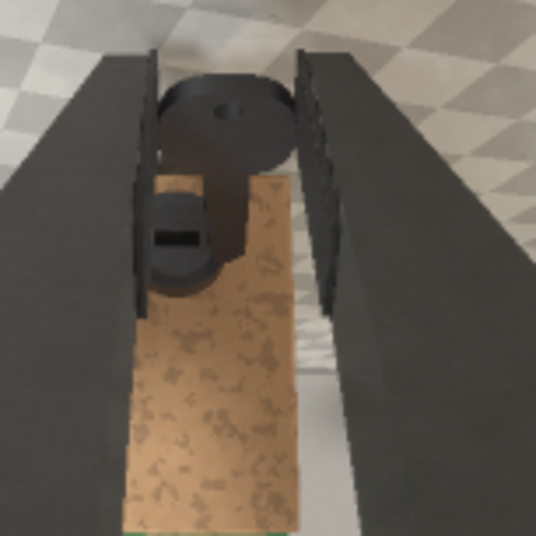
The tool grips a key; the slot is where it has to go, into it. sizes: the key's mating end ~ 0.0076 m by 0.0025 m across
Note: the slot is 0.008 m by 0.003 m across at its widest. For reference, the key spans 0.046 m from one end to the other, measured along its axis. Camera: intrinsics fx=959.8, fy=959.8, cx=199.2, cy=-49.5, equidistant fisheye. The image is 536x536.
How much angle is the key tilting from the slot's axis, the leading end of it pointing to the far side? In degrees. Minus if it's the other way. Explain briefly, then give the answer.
If it were straight, the key would be seen about 16° from end-on
It's seen about 30° from end-on
Its rear end leans 30 - 16 = 14° to the far side, so its leading end points to the near side
Answer: -14
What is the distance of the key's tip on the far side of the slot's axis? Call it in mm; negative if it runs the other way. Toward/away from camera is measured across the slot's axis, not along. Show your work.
Leading end at (222, 257), slot at (176, 238)
Gap along the axis ≈ 1.6 mm
Pushed straight in, it lands at (222, 259)
Its miss has a component of 17.6 px to the near side
Scale that way ≈ 5.44 px/mm
Offset = 17.6 / 5.44 = 3.2 mm
Answer: -3.2
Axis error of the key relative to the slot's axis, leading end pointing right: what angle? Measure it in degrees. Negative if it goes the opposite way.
+2
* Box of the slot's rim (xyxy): [153, 230, 199, 246]
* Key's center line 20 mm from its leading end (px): (224, 193)
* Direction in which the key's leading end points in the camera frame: [0.00, 0.75, 0.67]
